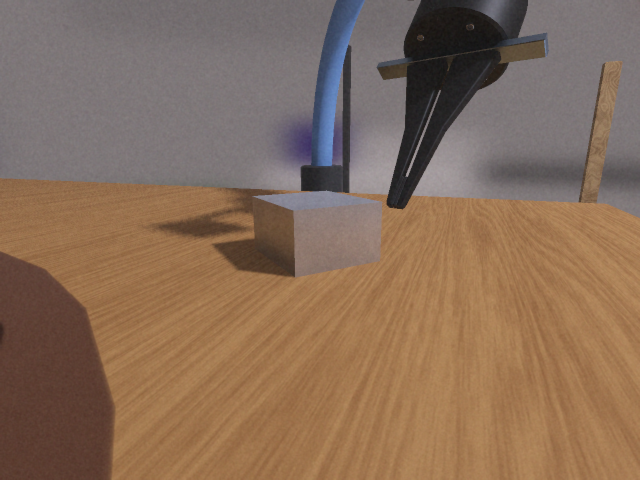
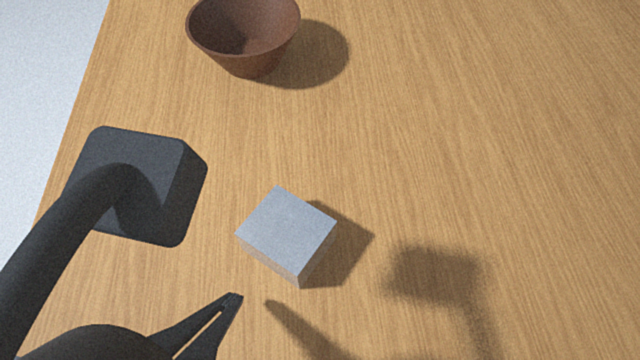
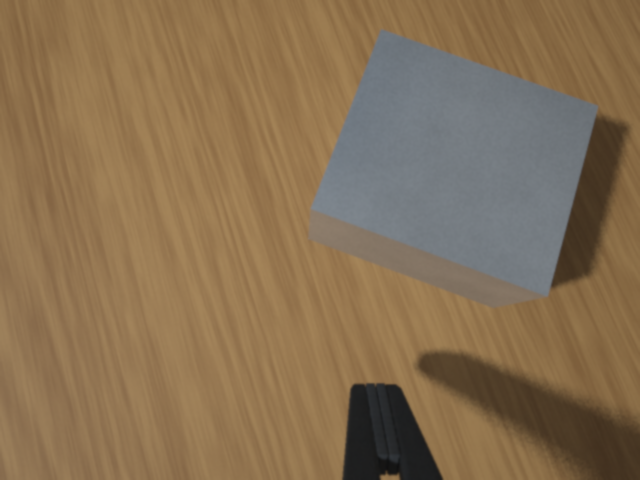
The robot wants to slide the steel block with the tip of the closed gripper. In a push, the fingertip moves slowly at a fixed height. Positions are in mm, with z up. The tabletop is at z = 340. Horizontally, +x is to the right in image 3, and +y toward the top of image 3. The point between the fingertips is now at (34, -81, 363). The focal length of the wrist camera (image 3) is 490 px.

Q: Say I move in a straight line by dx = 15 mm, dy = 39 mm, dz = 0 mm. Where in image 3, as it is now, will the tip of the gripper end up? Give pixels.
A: (430, 227)

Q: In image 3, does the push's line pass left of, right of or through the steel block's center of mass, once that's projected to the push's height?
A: Through it

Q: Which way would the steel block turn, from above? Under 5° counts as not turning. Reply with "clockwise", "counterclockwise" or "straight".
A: straight

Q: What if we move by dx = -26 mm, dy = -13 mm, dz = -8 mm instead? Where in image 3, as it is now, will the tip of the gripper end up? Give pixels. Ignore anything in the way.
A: (261, 444)

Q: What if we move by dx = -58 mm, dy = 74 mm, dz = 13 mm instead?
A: (127, 65)
